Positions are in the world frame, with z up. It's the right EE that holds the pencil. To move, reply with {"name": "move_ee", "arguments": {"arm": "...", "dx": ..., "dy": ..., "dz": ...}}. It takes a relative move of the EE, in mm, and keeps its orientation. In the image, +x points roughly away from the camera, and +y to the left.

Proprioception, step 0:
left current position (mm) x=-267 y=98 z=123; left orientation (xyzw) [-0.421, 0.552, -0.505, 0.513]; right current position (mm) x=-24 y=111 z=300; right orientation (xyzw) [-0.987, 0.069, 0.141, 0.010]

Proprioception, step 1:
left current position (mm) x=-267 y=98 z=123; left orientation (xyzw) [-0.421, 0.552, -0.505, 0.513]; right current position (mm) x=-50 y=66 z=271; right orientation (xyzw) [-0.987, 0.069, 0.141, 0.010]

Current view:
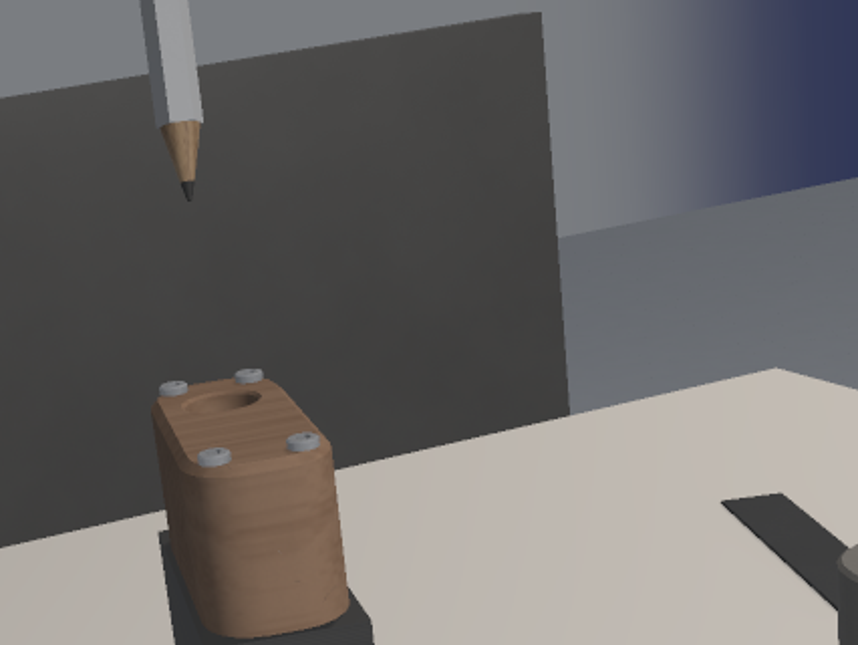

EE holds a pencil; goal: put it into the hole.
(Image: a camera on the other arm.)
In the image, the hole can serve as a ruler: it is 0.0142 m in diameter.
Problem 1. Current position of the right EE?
x=-50 y=66 z=271
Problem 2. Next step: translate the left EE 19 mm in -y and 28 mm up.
{"name": "move_ee", "arguments": {"arm": "left", "dx": 0, "dy": -19, "dz": 28}}
